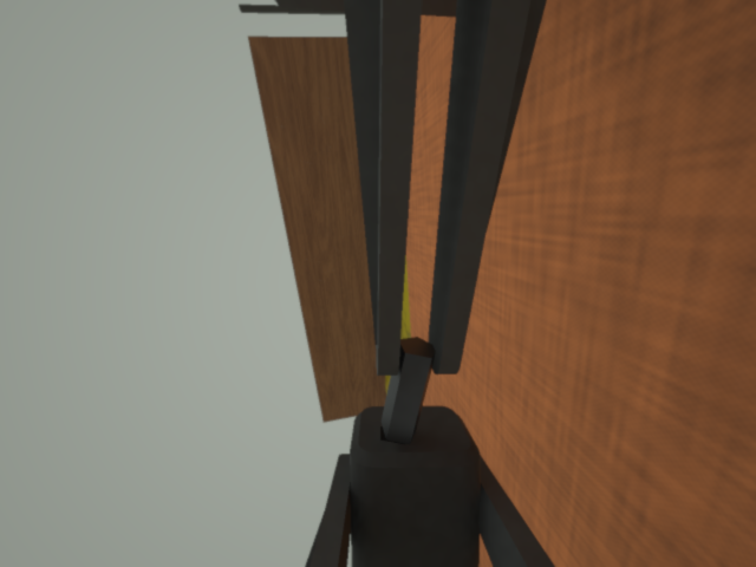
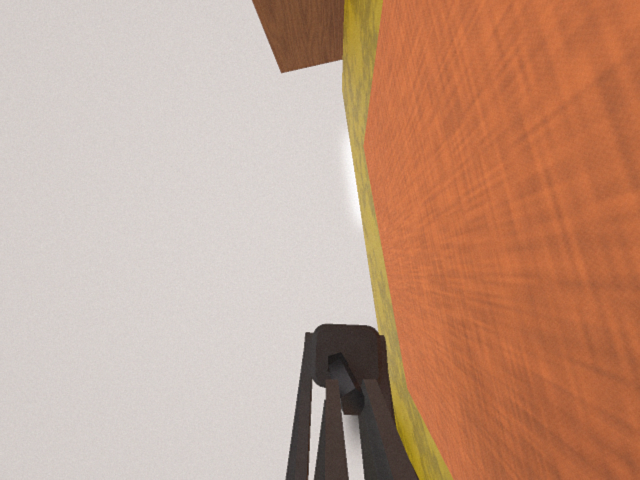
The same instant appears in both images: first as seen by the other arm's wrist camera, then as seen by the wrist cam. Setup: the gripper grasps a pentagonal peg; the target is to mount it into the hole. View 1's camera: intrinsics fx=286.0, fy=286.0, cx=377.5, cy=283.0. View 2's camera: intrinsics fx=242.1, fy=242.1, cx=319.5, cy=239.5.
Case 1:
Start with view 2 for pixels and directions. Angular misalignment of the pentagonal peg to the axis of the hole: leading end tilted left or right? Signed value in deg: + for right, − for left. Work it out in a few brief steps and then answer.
Leading end at (338, 369)
20 mm back along its center line: (349, 394)
If it were straight, that would be at (340, 379)
The difference has a component of 8.4 px right
At about 2.62 px/mm, that's 8.4 / 2.62 = 3.2 mm
Its tail end leans asin(3.2 / 20) = 9° that way, so its leading end points left
So: -9
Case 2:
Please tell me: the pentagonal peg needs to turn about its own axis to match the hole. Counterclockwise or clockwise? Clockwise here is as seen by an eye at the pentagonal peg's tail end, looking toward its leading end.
clockwise
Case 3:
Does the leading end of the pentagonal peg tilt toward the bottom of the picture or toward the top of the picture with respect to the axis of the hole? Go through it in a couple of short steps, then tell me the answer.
Leading end at (338, 369)
20 mm back along its center line: (349, 394)
If it were straight, that would be at (340, 379)
The difference has a component of 15.5 px toward the bottom of the picture
At about 2.99 px/mm, that's 15.5 / 2.99 = 5.2 mm
Its tail end leans asin(5.2 / 20) = 15° that way, so its leading end points toward the top of the picture
So: up
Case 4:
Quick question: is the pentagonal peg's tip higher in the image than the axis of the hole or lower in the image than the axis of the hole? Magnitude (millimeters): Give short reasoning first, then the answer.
Leading end at (338, 369), hole at (337, 363)
Gap along the axis ≈ 2.1 mm
Pushed straight in, it lands at (338, 368)
Its miss has a component of 4.9 px toward the bottom of the picture
Scale that way ≈ 2.36 px/mm
Offset = 4.9 / 2.36 = 2.1 mm
So: lower, 2.1 mm
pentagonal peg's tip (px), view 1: (398, 429)
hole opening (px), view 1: (396, 432)
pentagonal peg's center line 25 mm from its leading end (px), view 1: (417, 348)
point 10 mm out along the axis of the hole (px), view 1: (396, 397)
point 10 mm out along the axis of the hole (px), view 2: (338, 367)
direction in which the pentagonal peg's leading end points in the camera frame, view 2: [-0.13, 0.06, 0.99]
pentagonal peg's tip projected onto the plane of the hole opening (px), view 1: (398, 437)
